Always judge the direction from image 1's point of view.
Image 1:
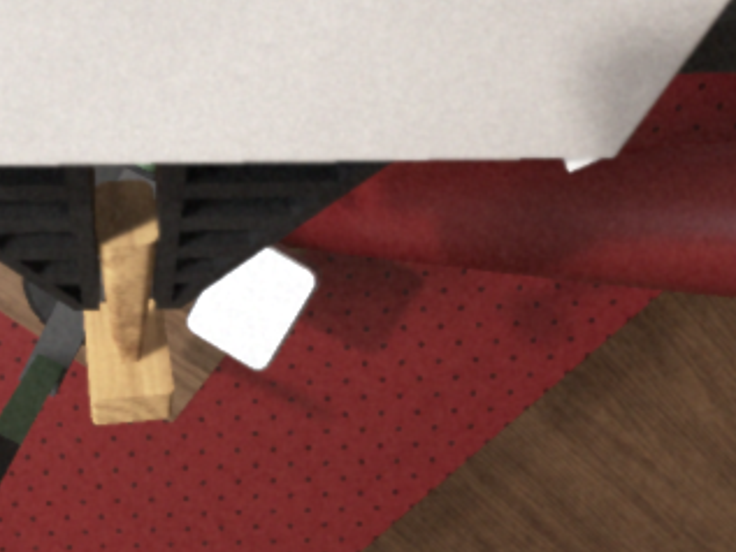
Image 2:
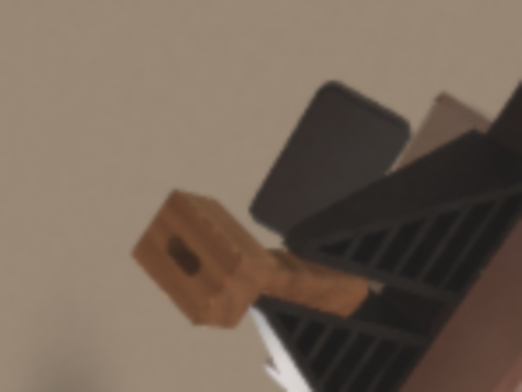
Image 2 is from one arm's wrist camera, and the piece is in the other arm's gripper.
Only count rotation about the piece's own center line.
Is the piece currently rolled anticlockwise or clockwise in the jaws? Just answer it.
Anticlockwise
